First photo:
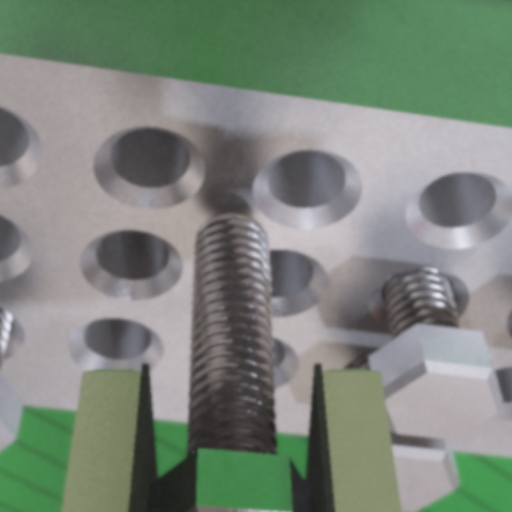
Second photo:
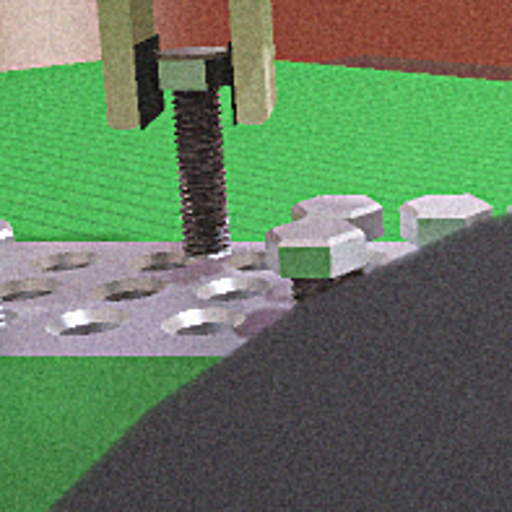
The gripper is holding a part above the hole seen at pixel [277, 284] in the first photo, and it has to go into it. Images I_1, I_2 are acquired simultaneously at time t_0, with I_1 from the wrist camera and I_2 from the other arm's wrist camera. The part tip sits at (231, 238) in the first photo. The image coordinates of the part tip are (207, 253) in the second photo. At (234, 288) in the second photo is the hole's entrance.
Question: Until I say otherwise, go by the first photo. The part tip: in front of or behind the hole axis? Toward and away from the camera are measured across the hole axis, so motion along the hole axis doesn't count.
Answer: In front
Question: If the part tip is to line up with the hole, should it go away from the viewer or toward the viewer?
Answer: Away
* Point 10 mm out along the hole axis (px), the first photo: (280, 342)
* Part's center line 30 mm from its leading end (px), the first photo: (232, 446)
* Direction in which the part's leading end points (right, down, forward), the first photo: [0.00, -0.57, 0.82]
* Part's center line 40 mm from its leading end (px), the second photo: (193, 61)
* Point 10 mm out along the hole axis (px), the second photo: (231, 240)
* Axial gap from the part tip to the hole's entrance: 3.7 mm
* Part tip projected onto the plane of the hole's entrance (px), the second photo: (208, 270)
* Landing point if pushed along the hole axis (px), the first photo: (231, 217)
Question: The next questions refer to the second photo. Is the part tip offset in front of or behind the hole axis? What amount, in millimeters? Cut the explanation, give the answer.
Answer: Behind, 14.2 mm
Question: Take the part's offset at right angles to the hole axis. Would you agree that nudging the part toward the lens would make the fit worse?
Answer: No
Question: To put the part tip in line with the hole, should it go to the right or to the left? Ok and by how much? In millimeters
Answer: Right, 4.7 mm
